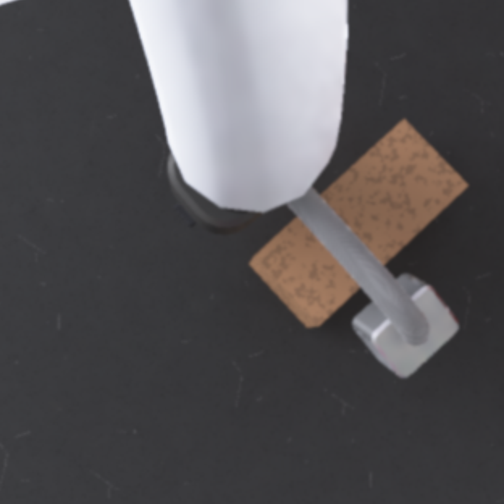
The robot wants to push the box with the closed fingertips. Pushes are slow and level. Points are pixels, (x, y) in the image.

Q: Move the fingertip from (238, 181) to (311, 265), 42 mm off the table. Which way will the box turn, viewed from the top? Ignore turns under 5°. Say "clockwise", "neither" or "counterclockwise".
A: counterclockwise
